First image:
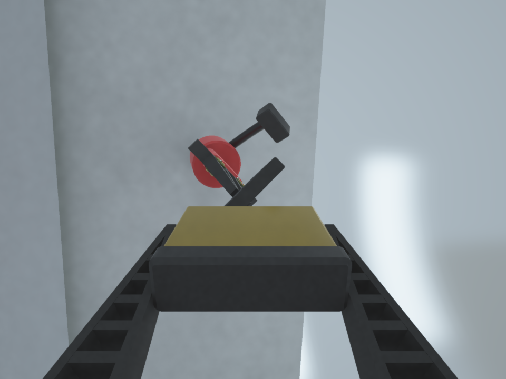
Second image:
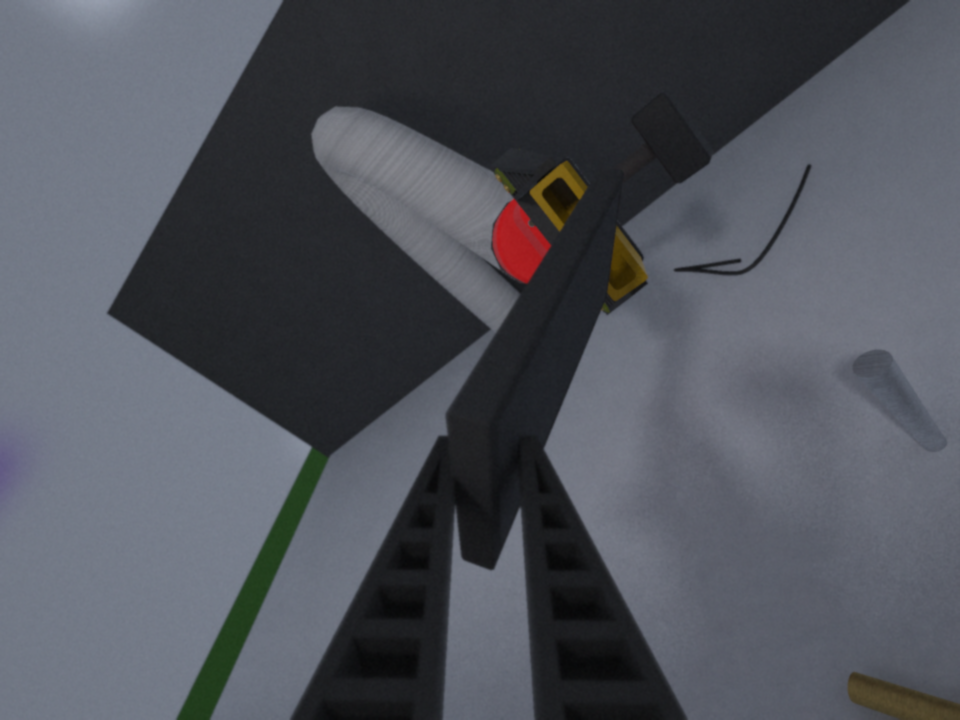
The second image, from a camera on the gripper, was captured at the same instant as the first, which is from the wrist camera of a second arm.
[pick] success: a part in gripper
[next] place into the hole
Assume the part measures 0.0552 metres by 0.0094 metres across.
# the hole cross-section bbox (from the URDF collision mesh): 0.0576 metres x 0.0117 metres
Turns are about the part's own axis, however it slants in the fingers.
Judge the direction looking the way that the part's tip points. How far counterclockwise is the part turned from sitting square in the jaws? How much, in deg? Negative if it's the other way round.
1.5
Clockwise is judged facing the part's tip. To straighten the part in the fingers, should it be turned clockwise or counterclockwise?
Counterclockwise
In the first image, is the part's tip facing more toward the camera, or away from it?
Toward
